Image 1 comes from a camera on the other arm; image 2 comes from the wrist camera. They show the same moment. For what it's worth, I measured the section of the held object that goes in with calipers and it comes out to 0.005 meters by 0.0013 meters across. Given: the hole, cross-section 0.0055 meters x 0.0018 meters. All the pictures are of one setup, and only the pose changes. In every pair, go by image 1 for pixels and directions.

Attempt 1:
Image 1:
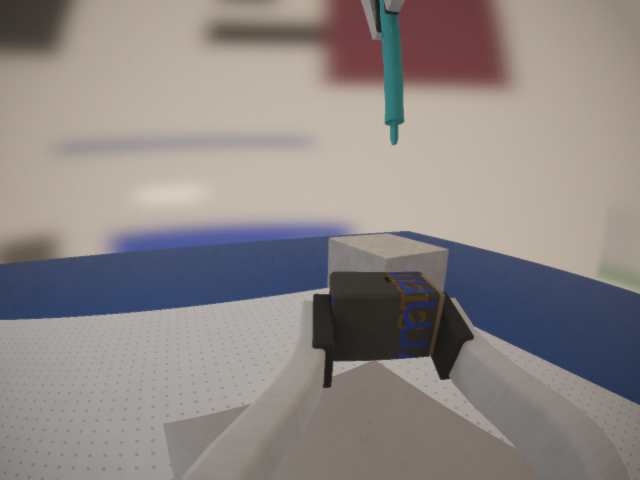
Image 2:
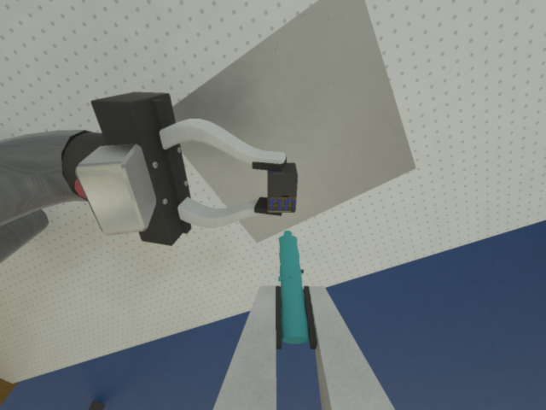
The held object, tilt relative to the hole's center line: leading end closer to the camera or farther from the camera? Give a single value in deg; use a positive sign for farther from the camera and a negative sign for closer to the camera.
0
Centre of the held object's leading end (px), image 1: (394, 144)
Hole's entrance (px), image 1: (387, 279)
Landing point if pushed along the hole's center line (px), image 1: (387, 279)

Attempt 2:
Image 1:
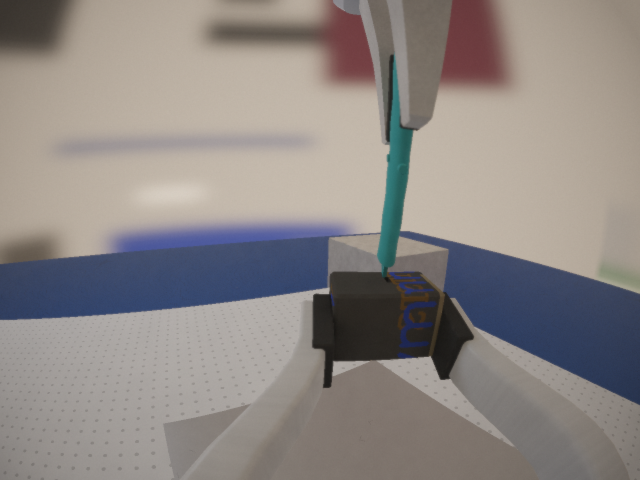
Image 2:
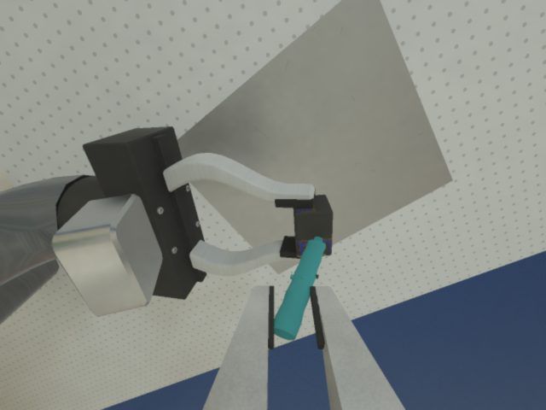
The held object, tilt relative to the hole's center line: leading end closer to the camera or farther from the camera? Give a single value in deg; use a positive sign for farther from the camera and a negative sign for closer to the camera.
20
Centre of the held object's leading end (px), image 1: (383, 274)
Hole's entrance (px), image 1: (387, 279)
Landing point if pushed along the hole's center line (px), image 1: (382, 278)
